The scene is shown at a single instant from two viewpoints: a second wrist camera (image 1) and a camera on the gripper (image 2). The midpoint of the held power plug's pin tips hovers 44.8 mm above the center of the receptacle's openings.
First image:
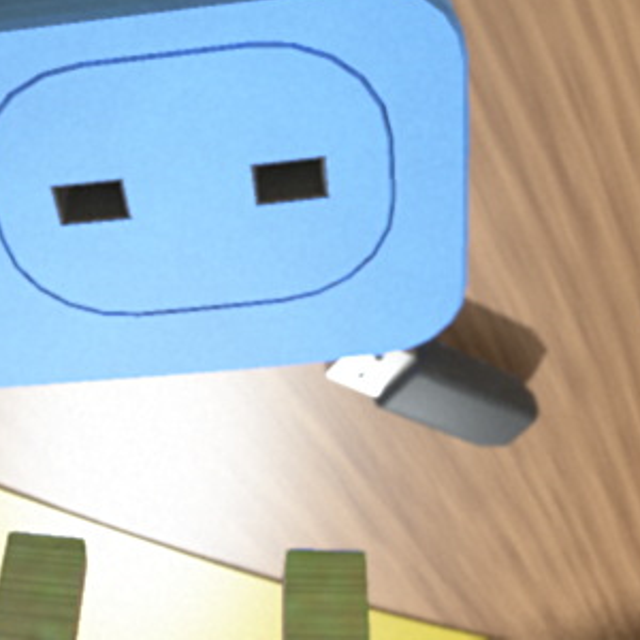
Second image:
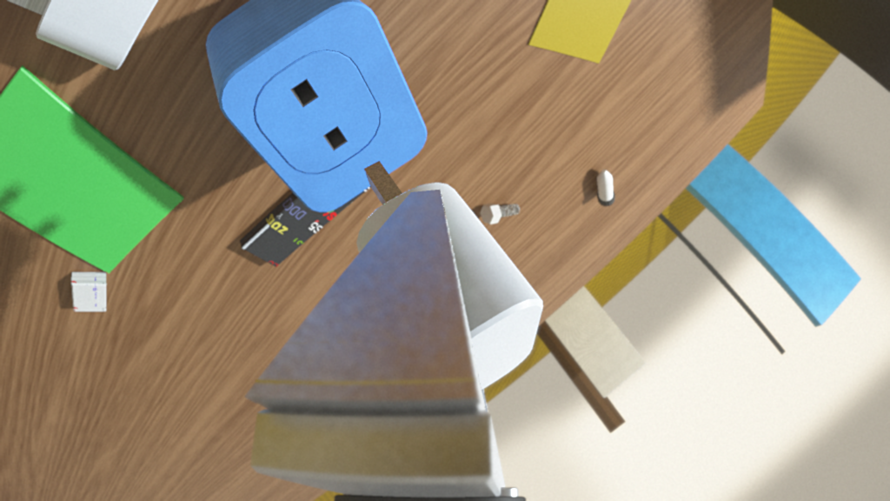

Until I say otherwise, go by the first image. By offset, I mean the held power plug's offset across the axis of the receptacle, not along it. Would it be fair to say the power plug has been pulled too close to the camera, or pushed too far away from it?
pushed
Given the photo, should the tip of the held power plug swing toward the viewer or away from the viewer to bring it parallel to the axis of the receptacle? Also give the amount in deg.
away, 0.4°
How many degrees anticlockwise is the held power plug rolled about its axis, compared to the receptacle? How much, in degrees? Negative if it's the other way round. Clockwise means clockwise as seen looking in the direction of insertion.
-9.1
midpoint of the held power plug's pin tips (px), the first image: x=186, y=553
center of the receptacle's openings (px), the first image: x=189, y=192
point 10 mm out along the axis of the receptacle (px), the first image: x=189, y=252
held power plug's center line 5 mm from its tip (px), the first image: x=182, y=605
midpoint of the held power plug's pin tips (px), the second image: x=383, y=200
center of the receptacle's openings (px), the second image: x=320, y=116
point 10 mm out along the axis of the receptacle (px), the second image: x=330, y=132
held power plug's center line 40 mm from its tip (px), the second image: x=468, y=327
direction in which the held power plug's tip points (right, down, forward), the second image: [-0.51, -0.72, 0.47]
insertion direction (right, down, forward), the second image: [-0.50, -0.70, 0.51]
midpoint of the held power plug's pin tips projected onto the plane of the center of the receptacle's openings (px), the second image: x=326, y=113
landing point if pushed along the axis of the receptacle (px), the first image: x=191, y=208
